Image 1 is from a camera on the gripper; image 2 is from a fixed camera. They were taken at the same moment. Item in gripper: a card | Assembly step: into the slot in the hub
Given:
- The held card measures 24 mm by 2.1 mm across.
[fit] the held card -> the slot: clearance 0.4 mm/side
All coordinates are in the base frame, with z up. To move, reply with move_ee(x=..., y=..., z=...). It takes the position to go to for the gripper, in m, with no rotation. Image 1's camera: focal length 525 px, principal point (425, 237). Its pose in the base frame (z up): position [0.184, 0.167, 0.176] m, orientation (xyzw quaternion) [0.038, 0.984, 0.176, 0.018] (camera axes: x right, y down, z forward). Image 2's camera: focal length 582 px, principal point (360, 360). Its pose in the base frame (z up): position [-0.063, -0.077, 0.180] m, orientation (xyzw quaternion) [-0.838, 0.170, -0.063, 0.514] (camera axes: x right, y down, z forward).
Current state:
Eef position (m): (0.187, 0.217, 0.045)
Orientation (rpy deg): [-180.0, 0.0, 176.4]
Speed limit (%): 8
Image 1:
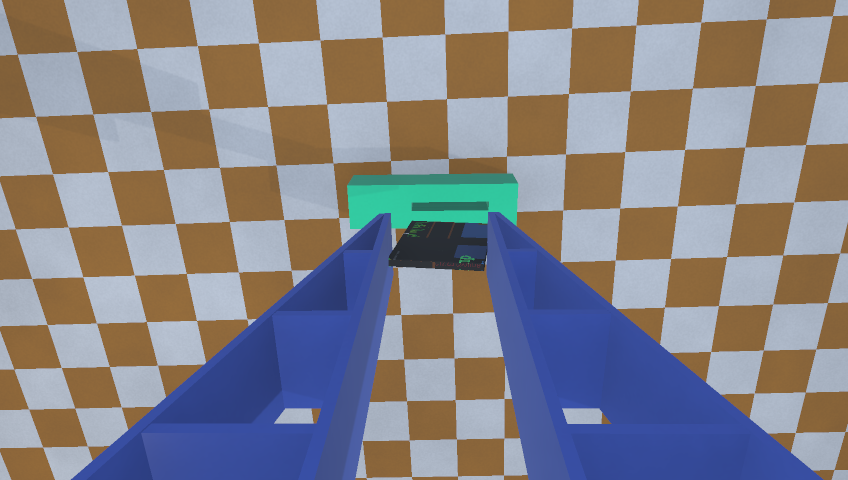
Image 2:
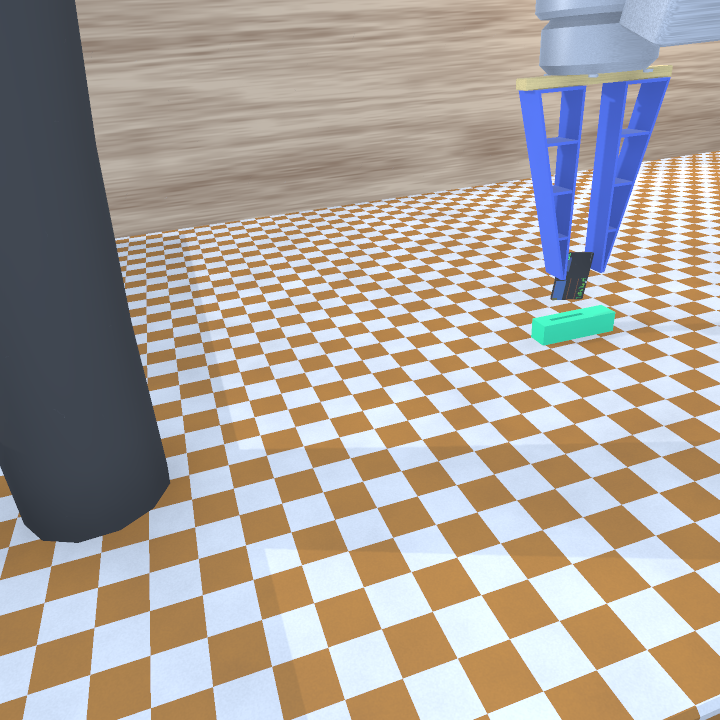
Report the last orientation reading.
[-180.0, 0.0, 176.4]
